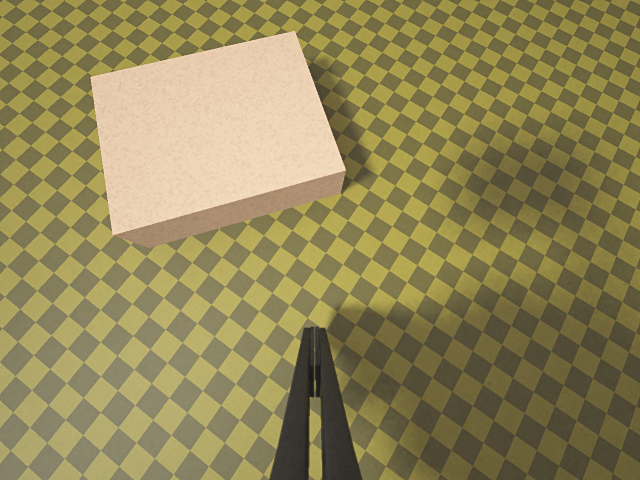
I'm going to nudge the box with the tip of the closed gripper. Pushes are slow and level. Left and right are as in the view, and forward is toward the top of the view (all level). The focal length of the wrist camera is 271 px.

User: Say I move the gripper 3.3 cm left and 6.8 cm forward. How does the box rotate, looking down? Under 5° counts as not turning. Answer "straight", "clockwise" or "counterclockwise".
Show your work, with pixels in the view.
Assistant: The push goes from (314, 341) to (236, 167).
In the view, it goes mostly up.
The center of mass is at (222, 138).
The push's line passes through the center of mass.
Pushing up, through the center of mass, slides it with almost no turn.
Answer: straight

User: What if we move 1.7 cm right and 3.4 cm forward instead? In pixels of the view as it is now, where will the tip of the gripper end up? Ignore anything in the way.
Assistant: (359, 247)

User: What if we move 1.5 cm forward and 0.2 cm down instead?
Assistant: (314, 298)

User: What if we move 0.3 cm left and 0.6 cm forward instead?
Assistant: (306, 322)
